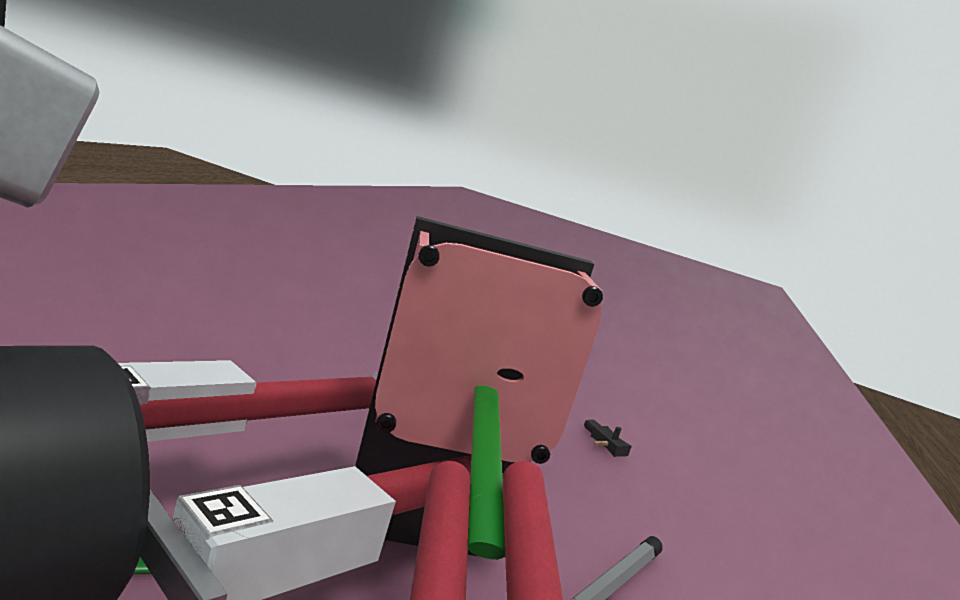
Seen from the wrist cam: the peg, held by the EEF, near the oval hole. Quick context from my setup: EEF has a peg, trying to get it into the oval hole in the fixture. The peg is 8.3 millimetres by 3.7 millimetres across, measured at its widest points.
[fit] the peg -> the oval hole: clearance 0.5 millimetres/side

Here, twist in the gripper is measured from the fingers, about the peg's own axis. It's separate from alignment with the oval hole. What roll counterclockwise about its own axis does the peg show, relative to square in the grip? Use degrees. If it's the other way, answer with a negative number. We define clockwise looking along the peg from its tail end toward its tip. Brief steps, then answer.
Across its tip, its midline runs from (474, 388) to (498, 394)
Square in the fingers, that would run from (474, 391) to (498, 391)
So it's rolled about 16° clockwise
Final answer: -16

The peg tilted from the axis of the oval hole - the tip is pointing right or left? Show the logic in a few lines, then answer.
Tip at (486, 391)
50 mm back along its center line: (486, 468)
If it were straight, that would be at (503, 472)
The difference has a component of 15.5 px left
At about 3.89 px/mm, that's 15.5 / 3.89 = 4.0 mm
Its tail end leans asin(4.0 / 50) = 5° that way, so its tip points right
Final answer: right

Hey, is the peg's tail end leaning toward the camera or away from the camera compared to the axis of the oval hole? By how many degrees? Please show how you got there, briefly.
If it were straight, the peg would be seen about 25° from end-on
It's seen about 23° from end-on
Its tail end leans 25 - 23 = 2° toward the camera, so its tip points away from the camera
Final answer: toward, 2°

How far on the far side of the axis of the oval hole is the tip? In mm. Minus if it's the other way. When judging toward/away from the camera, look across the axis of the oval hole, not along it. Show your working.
Tip at (486, 391), oval hole at (510, 375)
Gap along the axis ≈ 1.1 mm
Pushed straight in, it lands at (486, 389)
Its miss has a component of 7.9 px away from the camera
Scale that way ≈ 2.76 px/mm
Offset = 7.9 / 2.76 = 2.9 mm
Final answer: +2.9

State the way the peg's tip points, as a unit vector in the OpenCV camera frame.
[0.00, -0.27, 0.96]

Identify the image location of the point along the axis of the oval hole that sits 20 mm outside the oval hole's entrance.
(518, 401)
